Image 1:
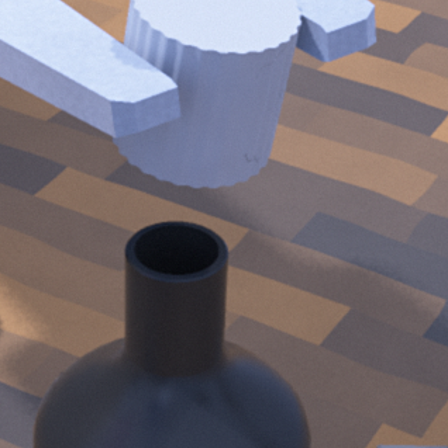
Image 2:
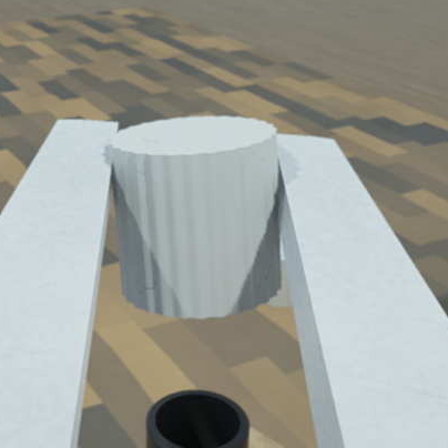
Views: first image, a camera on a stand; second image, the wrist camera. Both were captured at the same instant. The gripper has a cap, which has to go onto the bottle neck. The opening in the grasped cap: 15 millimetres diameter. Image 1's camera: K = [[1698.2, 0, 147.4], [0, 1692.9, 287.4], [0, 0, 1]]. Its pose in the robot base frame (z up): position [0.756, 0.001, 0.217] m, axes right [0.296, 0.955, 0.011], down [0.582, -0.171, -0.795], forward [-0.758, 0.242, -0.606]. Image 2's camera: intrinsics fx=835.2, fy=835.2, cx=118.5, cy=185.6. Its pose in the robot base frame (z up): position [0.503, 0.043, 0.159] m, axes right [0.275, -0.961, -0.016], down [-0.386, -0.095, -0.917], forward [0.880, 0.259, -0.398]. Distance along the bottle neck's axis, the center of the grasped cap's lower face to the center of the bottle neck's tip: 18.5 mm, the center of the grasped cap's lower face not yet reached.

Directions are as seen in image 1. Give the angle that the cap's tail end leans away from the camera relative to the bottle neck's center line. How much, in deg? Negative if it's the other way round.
-4
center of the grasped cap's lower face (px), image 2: [200, 284]
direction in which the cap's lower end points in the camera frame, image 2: [0.08, 0.96, 0.27]
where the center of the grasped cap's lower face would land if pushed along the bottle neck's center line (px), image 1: [187, 261]
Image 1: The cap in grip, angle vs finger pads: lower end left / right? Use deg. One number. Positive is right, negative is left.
-8
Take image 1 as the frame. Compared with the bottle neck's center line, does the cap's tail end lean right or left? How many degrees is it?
7° right
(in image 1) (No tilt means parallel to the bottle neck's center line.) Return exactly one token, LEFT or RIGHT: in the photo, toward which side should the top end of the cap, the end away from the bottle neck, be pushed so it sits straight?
LEFT
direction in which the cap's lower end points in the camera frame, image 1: [-0.14, 0.74, 0.66]
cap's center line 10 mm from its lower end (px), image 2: [196, 206]
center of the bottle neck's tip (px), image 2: [197, 420]
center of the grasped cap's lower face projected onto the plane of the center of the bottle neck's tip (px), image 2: [197, 406]
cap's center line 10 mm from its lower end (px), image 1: [204, 69]
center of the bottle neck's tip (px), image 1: [176, 249]
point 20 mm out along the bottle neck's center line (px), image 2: [201, 285]
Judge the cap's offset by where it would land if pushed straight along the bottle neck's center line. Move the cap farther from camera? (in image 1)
Yes
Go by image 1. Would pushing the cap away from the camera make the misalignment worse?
No
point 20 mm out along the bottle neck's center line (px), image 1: [180, 116]
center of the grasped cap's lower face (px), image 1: [190, 137]
